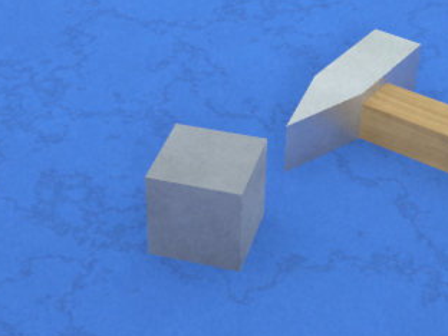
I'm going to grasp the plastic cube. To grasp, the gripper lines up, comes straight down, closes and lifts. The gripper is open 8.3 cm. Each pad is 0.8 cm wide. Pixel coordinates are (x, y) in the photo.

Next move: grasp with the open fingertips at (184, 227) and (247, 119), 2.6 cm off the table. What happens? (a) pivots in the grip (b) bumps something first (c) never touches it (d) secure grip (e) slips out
d
